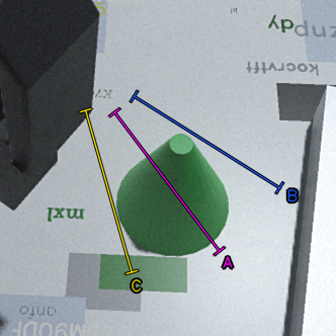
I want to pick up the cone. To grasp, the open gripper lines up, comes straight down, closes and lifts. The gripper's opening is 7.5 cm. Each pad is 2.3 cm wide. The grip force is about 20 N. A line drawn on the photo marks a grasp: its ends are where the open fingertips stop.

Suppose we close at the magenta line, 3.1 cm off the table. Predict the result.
It's held firmly, and lifts cleanly.
